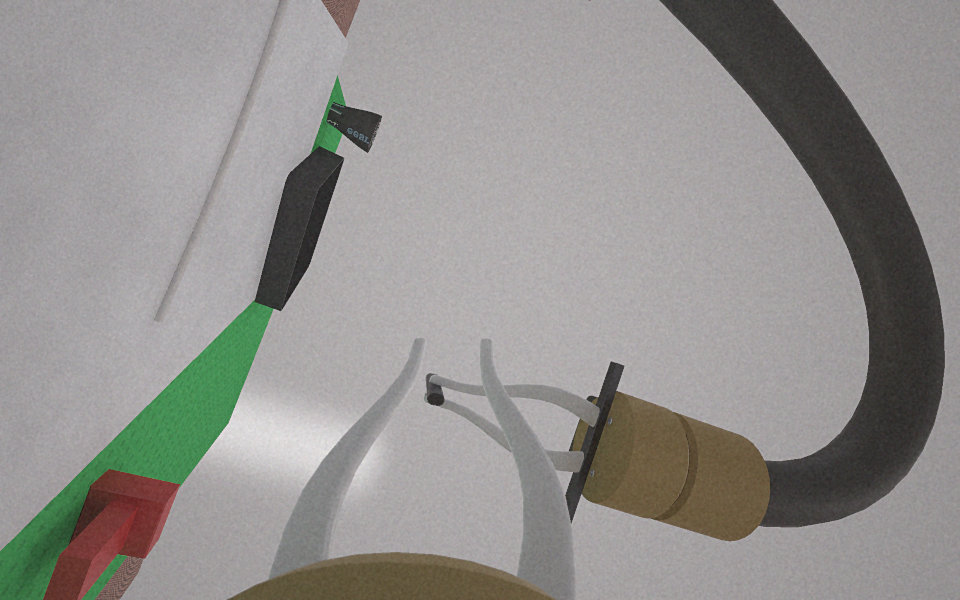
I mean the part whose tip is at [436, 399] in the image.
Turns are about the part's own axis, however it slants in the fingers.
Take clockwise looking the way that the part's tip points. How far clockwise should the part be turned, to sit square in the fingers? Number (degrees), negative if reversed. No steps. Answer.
-8
